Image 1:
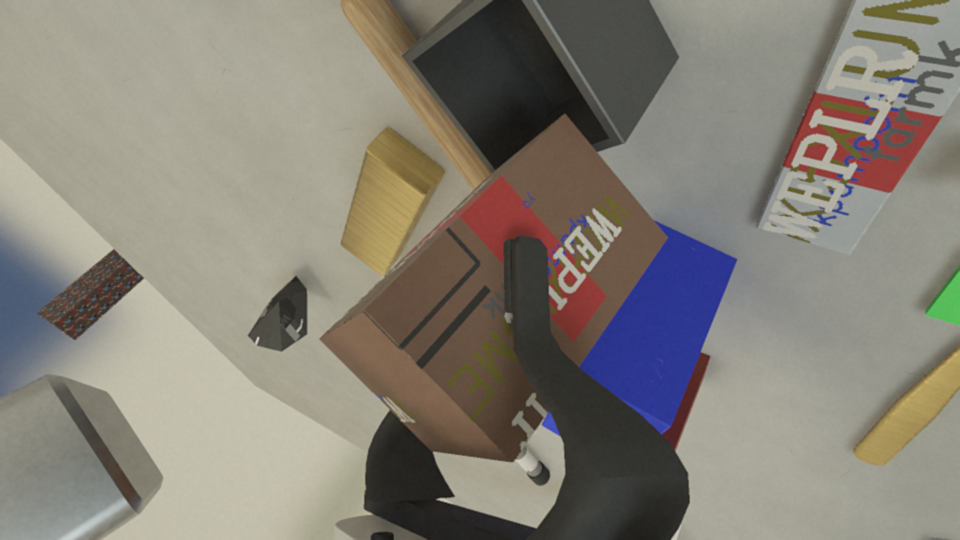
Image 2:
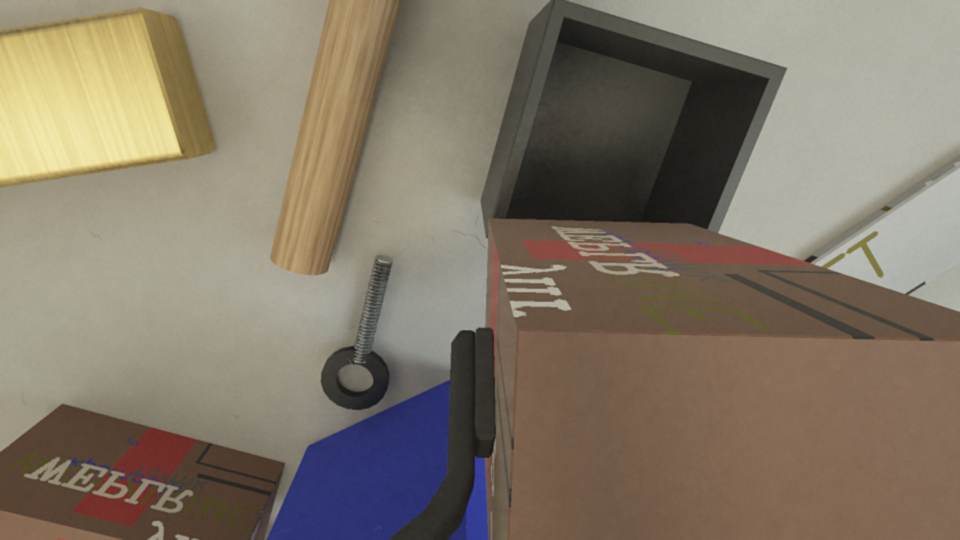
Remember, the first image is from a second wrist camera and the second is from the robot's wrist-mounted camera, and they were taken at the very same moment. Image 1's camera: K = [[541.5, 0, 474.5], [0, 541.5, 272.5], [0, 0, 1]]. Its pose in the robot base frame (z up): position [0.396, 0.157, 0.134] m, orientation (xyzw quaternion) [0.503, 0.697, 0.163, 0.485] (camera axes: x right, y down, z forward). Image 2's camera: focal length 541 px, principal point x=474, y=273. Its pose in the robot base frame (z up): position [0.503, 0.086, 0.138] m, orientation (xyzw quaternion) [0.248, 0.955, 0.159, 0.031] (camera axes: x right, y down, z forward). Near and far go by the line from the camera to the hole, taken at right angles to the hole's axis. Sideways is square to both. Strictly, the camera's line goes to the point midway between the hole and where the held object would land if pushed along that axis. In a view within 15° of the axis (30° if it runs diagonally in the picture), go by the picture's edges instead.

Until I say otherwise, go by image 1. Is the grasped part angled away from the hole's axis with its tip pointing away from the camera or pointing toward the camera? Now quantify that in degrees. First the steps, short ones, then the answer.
If it were straight, the grasped part would be seen about 50° from end-on
It's seen about 49° from end-on
Its rear end leans 50 - 49 = 1° toward the camera, so its tip points away from the camera
=> Away, 1 degree
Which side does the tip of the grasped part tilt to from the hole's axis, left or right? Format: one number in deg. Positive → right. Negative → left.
6
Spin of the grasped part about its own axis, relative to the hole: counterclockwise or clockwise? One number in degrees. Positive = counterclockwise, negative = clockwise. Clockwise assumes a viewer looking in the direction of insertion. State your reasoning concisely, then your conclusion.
Across its tip, its midline runs from x=521, y=149 to x=614, y=257
Matched to the hole, that would run from x=531, y=143 to x=602, y=260
So it's rolled about 13° counterclockwise
=> 13
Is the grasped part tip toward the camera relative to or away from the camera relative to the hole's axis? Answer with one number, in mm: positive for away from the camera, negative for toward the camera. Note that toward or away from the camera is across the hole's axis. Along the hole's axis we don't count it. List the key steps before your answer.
Image 1: tip at x=568, y=204, hole at x=505, y=97
Image 2: tip at x=582, y=317, hole at x=630, y=156
Let g be the gap along the axis, d the offset away from image 1's camera, and s the offset to the right in image 1
s ≈ 28.8 mm
In image 1 it looks 8.5 mm out along the axis: 0.71 g + 0.69 d - 0.1 s = 8.5
In image 2 it looks 4.4 mm out along the axis: 0.31 g - 0.82 d + 0.47 s = 4.4
Solving: g = 3.8 mm, d = 12.6 mm
=> 12.6
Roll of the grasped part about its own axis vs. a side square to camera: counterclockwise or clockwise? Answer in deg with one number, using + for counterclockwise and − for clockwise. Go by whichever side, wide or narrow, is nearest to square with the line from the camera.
-13
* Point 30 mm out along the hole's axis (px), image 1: x=437, y=175
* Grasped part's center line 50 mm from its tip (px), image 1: x=450, y=339
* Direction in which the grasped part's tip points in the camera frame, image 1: [0.59, -0.64, 0.48]
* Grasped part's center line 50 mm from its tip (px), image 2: x=676, y=457
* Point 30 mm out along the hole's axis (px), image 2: x=697, y=183
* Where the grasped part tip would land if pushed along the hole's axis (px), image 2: x=578, y=309
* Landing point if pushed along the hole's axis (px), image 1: x=574, y=195
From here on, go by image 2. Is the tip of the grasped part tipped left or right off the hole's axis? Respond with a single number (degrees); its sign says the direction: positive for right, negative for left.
1
